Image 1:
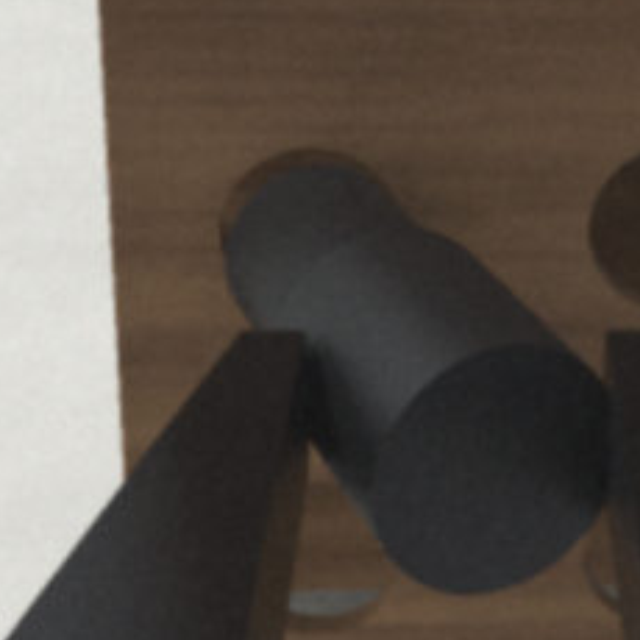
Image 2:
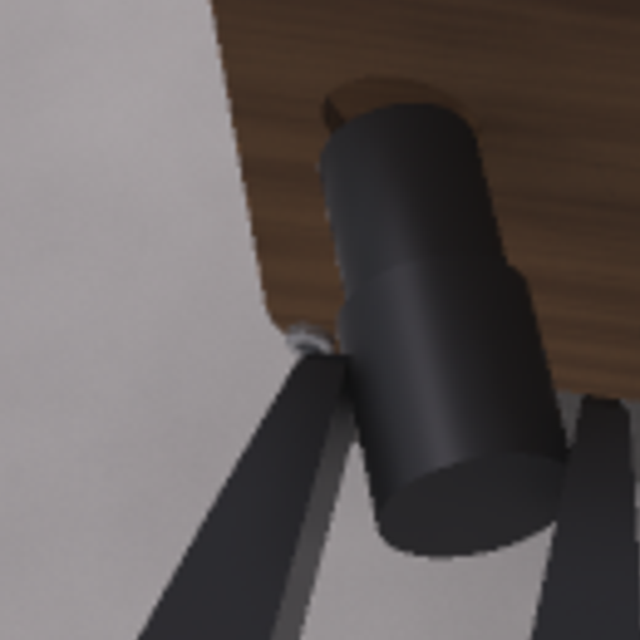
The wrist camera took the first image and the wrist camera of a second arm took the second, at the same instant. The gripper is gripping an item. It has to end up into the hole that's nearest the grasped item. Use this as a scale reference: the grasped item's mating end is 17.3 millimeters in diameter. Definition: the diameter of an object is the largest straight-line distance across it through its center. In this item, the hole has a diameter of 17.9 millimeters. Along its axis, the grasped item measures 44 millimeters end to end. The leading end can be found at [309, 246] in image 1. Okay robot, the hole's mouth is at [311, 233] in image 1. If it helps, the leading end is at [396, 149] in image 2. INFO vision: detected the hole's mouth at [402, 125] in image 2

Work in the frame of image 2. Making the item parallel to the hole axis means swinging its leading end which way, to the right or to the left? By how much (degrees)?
Right, 21.3 degrees
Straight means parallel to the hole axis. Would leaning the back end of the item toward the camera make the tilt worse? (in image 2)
Yes
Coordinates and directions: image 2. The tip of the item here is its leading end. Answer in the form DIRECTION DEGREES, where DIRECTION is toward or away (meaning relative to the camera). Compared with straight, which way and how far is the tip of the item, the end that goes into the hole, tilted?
away 4.4
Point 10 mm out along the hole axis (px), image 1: [305, 278]
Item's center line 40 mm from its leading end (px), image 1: [476, 443]
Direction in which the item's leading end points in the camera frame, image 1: [-0.40, -0.24, 0.89]
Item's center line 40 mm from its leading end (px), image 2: [469, 469]
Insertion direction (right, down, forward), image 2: [0.16, -0.81, 0.56]
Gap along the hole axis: 3.2 mm
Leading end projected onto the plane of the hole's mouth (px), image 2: [402, 125]
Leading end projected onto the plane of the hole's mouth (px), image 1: [310, 232]
